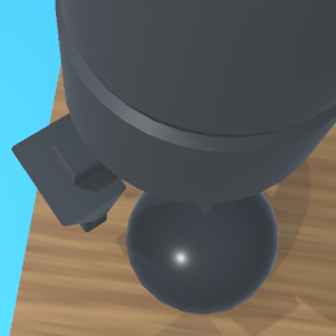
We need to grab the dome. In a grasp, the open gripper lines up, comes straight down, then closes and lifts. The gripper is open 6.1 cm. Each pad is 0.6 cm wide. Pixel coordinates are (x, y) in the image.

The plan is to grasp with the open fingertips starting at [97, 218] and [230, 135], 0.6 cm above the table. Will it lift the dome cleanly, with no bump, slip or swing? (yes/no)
no
